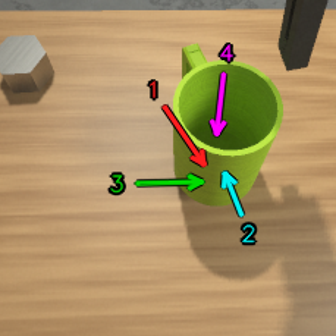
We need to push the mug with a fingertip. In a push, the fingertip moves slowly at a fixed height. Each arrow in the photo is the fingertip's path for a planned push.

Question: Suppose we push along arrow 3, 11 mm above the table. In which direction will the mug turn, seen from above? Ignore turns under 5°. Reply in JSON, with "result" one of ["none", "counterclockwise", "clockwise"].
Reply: {"result": "counterclockwise"}
